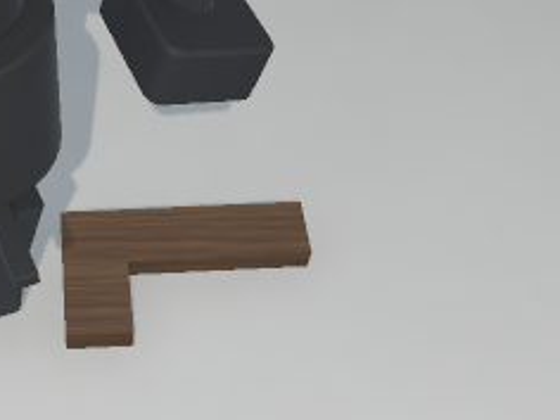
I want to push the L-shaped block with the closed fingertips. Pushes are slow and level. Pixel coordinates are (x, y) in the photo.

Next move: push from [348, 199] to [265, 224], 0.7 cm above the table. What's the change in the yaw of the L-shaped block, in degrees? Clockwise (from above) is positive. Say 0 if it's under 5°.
0
